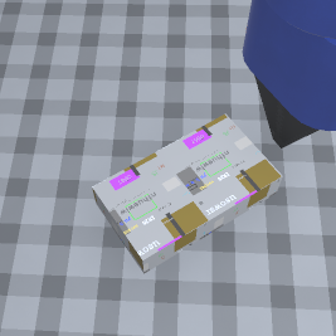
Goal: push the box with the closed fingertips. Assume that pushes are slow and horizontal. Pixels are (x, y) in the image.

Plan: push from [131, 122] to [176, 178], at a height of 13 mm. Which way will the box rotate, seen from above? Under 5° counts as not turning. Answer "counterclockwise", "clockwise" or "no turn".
no turn

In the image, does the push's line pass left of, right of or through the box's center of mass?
Through it

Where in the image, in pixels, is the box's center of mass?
[186, 190]
